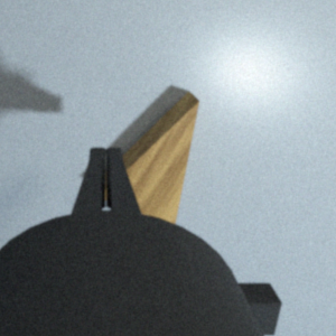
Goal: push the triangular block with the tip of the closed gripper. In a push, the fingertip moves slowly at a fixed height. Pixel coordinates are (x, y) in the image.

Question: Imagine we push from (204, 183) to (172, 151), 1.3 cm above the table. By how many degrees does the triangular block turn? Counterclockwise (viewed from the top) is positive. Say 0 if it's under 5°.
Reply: 22
